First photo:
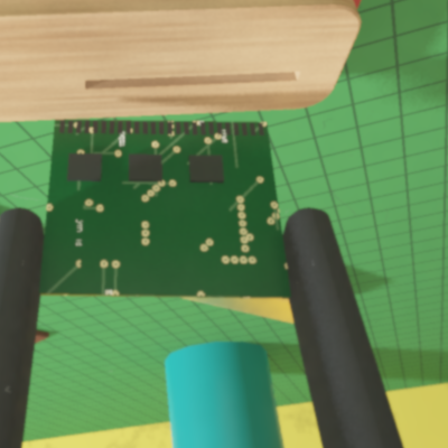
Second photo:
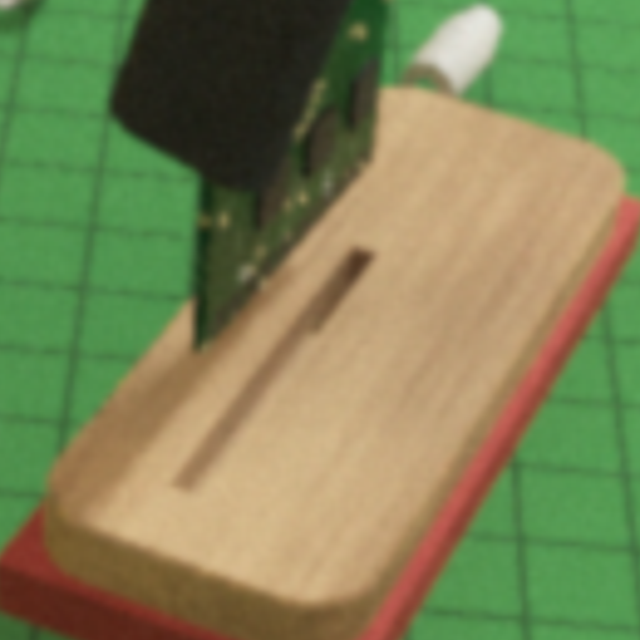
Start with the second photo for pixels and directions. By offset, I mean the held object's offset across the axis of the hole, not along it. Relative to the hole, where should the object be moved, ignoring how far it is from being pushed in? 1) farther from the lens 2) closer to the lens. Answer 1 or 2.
2

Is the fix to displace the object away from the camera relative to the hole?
No

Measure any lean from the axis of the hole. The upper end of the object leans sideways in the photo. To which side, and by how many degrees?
Left, 2°

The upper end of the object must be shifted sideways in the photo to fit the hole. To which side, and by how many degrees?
Right, 2°

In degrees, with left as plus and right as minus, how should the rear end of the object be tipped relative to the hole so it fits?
-2°

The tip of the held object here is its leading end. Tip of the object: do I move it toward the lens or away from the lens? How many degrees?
Away from the lens, 5°

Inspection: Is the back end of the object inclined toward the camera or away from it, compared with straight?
The back end is inclined 5° away from the camera.
